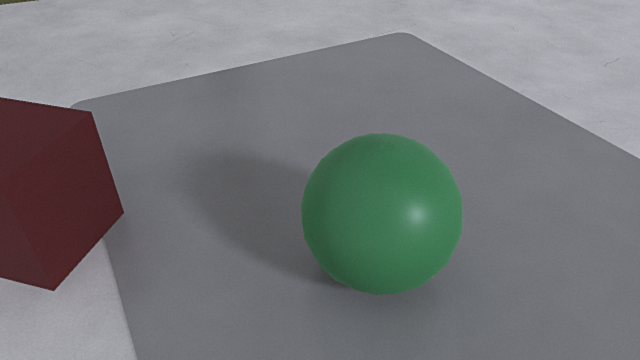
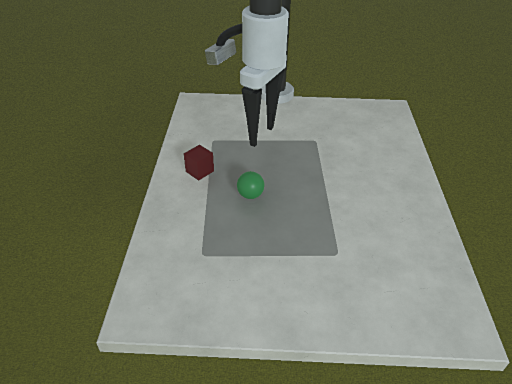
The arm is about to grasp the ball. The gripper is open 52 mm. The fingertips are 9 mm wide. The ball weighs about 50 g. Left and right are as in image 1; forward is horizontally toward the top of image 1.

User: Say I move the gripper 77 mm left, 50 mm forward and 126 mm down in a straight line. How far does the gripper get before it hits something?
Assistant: All the way
